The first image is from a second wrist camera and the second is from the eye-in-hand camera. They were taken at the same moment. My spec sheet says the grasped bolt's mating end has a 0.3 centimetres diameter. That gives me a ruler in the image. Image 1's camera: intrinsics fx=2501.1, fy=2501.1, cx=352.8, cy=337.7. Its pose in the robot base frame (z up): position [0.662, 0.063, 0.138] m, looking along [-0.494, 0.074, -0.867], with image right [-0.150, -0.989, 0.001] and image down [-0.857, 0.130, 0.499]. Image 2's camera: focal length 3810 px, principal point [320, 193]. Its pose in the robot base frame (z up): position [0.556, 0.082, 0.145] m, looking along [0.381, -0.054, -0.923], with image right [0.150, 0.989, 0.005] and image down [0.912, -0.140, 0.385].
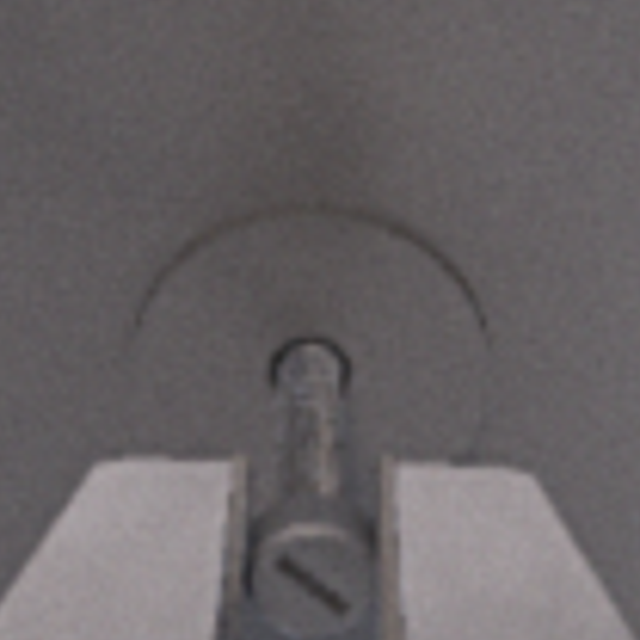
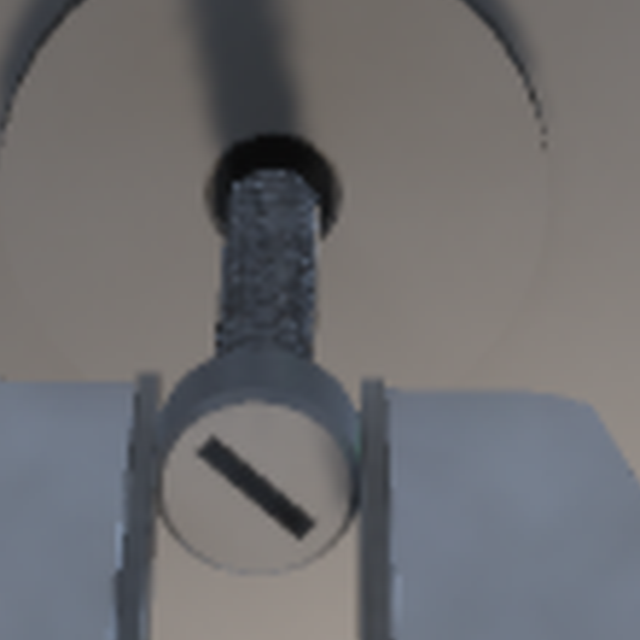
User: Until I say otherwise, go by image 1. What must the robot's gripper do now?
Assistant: It's lined up and straight, so guide it straight in.
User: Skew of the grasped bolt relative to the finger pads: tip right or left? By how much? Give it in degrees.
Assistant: 1° left
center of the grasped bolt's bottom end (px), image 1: [310, 369]
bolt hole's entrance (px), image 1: [310, 376]
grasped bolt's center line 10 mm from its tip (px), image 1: [311, 480]
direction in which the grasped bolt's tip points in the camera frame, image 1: [-0.02, -0.48, 0.88]
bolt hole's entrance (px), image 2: [273, 195]
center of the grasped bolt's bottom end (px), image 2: [272, 211]
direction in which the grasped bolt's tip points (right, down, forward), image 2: [0.01, -0.40, 0.92]
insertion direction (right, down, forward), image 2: [0.00, -0.39, 0.92]
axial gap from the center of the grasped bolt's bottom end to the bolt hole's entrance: 0.2 mm
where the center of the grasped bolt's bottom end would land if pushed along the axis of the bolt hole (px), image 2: [272, 209]
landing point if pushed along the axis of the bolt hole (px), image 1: [310, 367]
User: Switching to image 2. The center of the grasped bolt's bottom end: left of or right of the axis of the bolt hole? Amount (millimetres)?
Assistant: 0.0 mm
